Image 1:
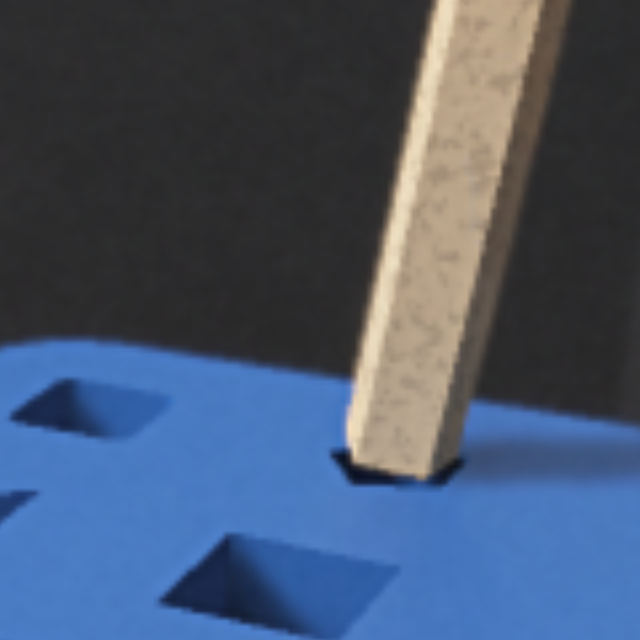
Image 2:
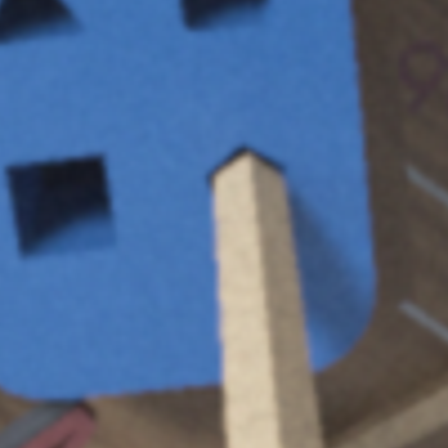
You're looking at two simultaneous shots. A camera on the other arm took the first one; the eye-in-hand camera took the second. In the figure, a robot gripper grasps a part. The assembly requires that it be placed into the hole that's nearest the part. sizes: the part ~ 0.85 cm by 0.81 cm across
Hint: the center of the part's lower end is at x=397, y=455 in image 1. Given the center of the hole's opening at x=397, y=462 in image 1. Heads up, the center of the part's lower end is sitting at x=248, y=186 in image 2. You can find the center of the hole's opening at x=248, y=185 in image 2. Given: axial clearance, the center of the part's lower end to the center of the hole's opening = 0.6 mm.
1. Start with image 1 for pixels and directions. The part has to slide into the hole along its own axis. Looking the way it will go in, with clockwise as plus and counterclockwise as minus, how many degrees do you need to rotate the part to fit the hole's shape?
-7°
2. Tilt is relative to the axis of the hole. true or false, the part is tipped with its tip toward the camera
false
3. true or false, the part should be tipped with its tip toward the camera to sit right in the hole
true
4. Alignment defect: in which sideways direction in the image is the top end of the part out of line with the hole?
Right
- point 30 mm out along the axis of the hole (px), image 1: x=434, y=59
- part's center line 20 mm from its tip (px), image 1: x=456, y=200
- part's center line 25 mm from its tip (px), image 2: x=257, y=283
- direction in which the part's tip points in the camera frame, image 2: [0.02, -0.57, 0.82]
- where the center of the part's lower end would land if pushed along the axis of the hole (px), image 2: x=248, y=184
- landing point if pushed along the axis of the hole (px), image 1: x=396, y=462
